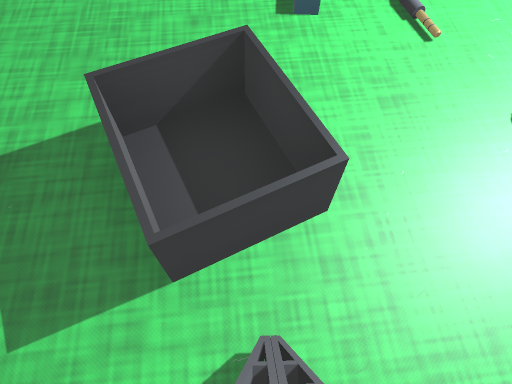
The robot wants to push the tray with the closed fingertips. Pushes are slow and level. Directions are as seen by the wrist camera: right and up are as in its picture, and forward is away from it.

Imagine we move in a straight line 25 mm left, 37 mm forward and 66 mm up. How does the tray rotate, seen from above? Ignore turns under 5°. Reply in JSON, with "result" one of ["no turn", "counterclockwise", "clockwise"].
{"result": "no turn"}

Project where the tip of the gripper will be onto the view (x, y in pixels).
[224, 201]

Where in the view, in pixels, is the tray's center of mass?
[213, 152]

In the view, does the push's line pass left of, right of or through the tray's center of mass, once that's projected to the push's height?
Through it

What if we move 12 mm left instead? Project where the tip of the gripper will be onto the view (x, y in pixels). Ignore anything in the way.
[244, 344]

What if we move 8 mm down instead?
[270, 360]

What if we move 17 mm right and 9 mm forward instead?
[303, 335]
